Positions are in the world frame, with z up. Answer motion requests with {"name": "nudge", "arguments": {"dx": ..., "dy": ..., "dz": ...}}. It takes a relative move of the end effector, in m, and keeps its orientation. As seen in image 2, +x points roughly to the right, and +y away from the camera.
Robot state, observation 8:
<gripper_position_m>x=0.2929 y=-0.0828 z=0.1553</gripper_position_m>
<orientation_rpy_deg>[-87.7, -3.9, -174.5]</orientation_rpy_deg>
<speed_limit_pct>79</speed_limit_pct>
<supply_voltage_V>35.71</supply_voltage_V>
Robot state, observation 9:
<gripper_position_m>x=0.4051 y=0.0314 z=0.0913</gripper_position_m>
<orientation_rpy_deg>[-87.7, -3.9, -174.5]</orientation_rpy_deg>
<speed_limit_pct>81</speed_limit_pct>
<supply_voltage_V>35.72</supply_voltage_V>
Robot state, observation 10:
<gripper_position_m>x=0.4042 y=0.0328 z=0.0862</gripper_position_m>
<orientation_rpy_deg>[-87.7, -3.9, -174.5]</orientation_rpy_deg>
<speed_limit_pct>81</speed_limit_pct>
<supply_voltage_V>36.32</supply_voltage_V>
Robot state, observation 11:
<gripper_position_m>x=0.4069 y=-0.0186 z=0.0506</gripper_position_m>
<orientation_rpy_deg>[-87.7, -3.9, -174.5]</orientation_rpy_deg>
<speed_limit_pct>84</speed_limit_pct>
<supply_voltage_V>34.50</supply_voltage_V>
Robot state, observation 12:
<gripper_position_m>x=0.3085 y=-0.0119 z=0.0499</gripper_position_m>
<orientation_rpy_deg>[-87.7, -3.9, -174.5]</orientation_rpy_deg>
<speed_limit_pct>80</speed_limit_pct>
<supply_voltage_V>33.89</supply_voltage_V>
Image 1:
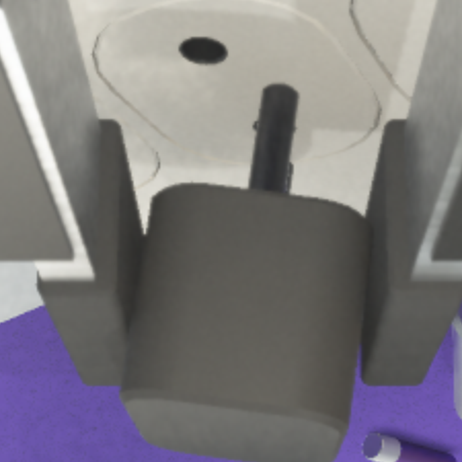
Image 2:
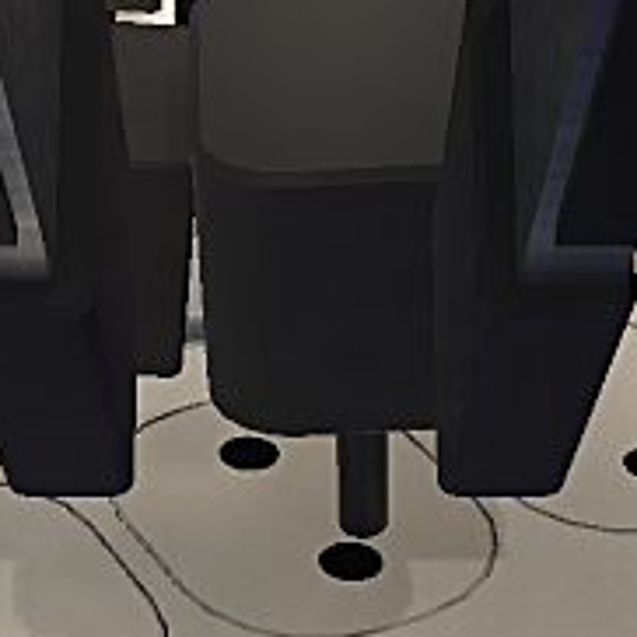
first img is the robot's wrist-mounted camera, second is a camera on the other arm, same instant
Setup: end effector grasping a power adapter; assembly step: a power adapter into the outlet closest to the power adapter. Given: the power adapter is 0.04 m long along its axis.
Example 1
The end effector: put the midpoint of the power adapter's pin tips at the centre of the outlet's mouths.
{"name": "nudge", "arguments": {"dx": -0.0051, "dy": -0.0008, "dz": -0.0048}}

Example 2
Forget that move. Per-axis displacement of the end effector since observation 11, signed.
x=-0.0984 y=0.0067 z=-0.0007

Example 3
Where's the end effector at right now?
x=0.3085 y=-0.0119 z=0.0499

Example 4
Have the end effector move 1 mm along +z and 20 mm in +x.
{"name": "nudge", "arguments": {"dx": 0.0200, "dy": 0.0000, "dz": 0.0010}}
